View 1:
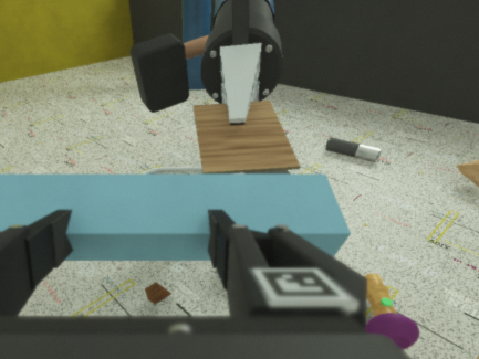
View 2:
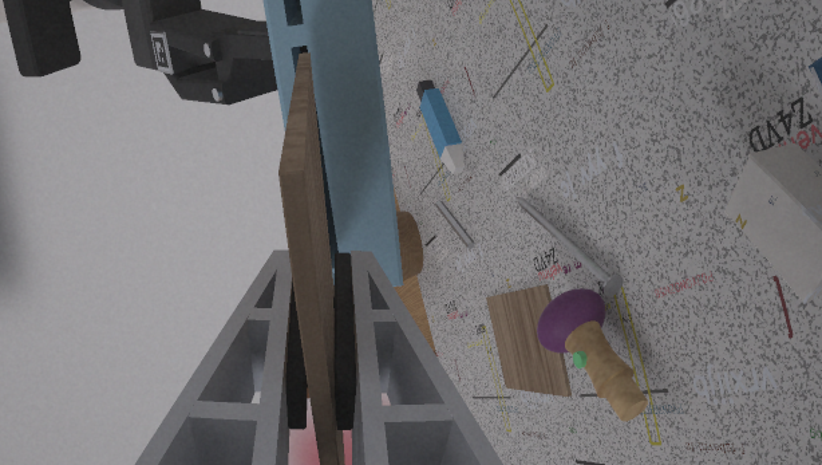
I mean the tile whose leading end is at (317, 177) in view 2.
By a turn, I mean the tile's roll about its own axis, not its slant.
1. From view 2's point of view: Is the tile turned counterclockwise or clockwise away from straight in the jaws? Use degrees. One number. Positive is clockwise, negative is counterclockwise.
-6
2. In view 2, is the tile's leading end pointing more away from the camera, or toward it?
away
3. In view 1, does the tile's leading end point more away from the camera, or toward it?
toward
